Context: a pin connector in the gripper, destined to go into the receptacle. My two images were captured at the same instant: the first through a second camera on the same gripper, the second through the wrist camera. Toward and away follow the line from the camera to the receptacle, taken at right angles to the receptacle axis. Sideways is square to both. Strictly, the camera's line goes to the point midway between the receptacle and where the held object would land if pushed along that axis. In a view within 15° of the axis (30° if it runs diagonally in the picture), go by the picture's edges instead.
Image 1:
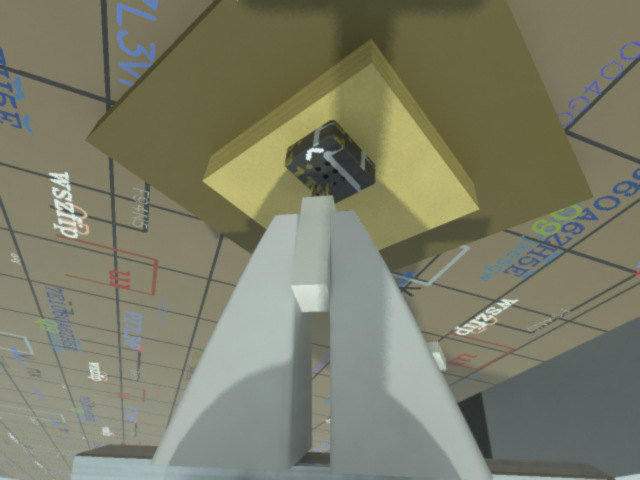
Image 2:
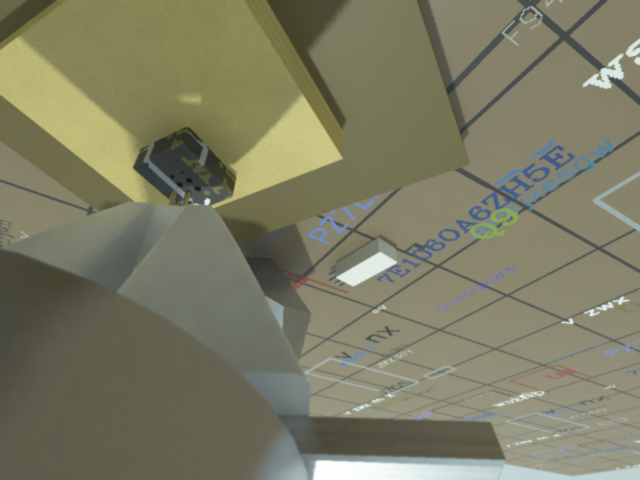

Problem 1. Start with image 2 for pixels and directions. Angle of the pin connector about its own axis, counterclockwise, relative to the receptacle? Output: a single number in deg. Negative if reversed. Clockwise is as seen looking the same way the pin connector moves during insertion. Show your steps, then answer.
Across its leading end, its midline runs from (175,201) to (192,202)
Matched to the receptacle, that would run from (178,204) to (190,199)
So it's rolled about 30° clockwise
So: -30

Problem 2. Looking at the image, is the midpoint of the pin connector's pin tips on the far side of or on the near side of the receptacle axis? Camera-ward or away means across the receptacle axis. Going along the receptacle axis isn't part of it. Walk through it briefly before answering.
Image 2: leading end at (184,202), receptacle at (184,183)
Image 1: leading end at (322,194), receptacle at (330,174)
Let g be the gap along the axis, d the offset away from image 2's camera, and s the offset to the right in image 2
s ≈ 1.5 mm
In image 2 it looks 4.8 mm out along the axis: 0.74 g + 0.68 d - 0.01 s = 4.8
In image 1 it looks 5.7 mm out along the axis: 0.67 g - 0.73 d - 0.15 s = 5.7
Solving: g = 7.6 mm, d = -1.2 mm
So: near side

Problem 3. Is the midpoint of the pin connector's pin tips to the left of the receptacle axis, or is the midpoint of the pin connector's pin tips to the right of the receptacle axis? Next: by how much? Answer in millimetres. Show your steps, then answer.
Leading end at (184,202), receptacle at (184,183)
Gap along the axis ≈ 7.6 mm
Pushed straight in, it lands at (190,182)
Its miss has a component of 5.6 px right
Scale that way ≈ 3.83 px/mm
Offset = 5.6 / 3.83 = 1.5 mm
So: right, 1.5 mm
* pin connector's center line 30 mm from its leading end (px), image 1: (314,284)
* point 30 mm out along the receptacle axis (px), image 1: (323,257)
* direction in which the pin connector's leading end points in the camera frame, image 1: [0.07, -0.78, 0.63]
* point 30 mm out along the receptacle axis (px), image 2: (155,273)
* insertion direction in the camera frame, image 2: [0.02, -0.79, 0.62]
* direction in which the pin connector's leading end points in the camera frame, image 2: [0.02, -0.79, 0.62]
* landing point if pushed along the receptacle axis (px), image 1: (324,176)

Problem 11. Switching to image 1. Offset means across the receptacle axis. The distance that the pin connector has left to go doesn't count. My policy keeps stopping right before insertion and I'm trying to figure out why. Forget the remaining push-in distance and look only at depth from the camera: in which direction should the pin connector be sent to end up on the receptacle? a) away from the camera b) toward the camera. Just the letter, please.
b

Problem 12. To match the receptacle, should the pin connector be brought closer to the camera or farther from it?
Closer

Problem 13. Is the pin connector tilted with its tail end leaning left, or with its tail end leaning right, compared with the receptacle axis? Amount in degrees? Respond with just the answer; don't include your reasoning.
0°

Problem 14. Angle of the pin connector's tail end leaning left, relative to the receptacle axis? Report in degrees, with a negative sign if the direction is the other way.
0
